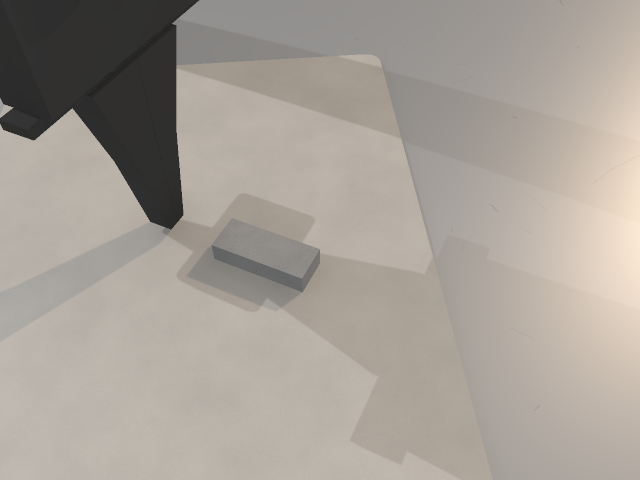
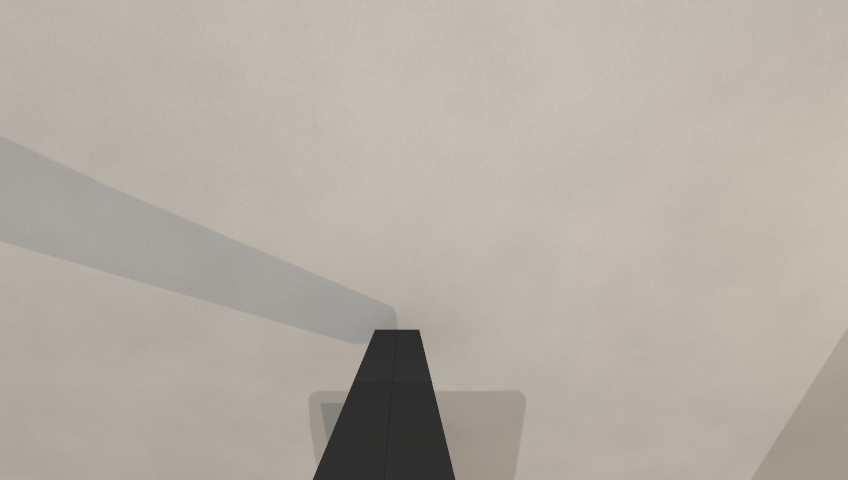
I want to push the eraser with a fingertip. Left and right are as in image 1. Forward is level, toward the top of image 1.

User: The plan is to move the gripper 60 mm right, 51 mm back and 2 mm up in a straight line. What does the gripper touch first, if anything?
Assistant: The eraser
